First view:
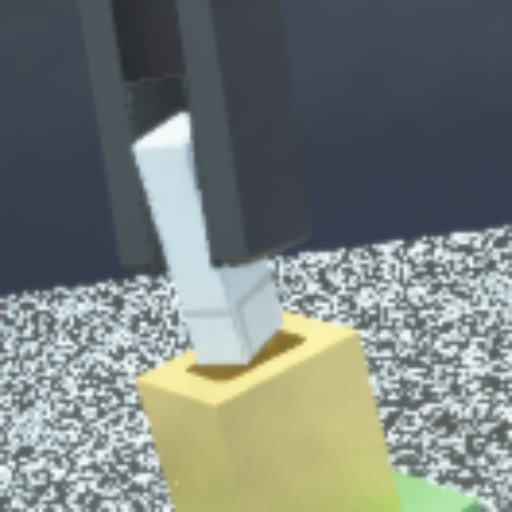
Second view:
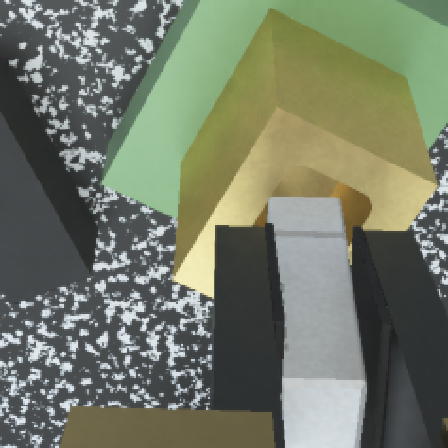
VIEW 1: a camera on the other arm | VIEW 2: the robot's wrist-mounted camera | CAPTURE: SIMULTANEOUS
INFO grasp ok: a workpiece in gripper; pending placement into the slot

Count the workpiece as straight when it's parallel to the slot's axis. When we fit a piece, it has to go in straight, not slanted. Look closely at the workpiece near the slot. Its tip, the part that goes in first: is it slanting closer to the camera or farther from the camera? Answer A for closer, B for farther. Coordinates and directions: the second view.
A
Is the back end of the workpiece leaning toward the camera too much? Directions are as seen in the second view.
No
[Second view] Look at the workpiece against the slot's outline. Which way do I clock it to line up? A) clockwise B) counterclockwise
A
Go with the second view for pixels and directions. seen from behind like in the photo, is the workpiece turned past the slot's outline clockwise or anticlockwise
anticlockwise
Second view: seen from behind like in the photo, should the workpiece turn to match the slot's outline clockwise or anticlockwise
clockwise
